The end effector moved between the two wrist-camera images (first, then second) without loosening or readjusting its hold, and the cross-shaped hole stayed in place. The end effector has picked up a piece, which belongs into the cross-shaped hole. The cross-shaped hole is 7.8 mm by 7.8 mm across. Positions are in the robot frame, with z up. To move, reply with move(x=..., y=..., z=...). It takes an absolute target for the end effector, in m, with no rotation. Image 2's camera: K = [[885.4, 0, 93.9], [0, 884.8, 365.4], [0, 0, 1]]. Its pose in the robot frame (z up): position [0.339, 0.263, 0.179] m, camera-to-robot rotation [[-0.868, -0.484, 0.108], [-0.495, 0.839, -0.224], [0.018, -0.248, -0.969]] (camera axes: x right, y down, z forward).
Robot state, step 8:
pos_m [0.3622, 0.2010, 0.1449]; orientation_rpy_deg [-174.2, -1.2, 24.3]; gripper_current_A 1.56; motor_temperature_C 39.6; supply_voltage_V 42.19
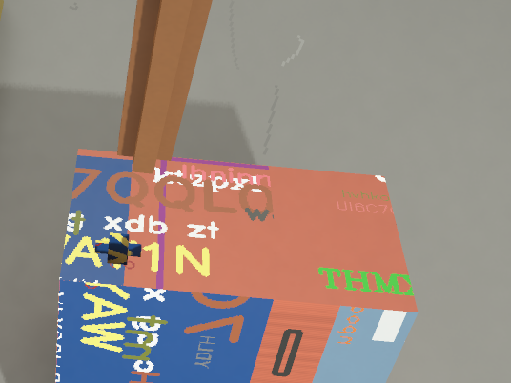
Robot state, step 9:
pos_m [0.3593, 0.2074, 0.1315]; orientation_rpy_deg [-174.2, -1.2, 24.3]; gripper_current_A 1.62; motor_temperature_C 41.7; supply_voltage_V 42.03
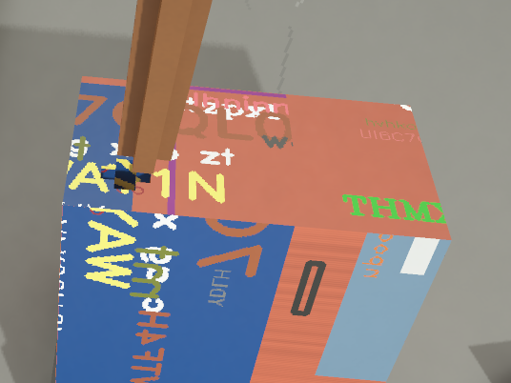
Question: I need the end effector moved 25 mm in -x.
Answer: move(x=0.3343, y=0.2074, z=0.1315)
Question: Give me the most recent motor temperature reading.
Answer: 41.7 C
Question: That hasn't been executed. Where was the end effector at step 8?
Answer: [0.3622, 0.2010, 0.1449]
